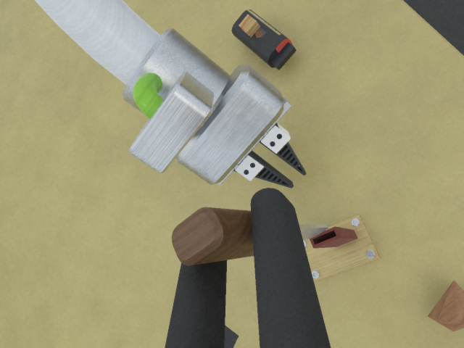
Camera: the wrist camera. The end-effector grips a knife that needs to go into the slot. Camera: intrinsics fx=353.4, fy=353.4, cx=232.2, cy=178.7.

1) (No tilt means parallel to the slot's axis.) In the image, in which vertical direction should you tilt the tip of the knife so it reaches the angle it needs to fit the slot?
Down
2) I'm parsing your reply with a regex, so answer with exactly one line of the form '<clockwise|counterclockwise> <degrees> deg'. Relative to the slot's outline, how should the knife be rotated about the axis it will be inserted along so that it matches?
clockwise 8 deg
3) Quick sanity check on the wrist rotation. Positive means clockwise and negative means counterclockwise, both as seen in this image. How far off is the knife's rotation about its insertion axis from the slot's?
-8°
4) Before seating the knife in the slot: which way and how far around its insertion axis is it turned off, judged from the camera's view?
counterclockwise 8°
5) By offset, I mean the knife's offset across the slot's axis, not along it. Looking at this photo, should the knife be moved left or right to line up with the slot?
It should be moved right.
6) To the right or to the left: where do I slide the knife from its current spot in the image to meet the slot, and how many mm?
To the right, 1.1 mm
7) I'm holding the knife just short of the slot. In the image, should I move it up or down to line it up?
down
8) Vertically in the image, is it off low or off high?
High
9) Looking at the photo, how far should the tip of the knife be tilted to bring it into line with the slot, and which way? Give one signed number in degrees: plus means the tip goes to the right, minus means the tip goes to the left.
-3°
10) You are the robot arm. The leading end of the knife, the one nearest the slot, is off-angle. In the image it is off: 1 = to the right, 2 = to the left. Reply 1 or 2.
1
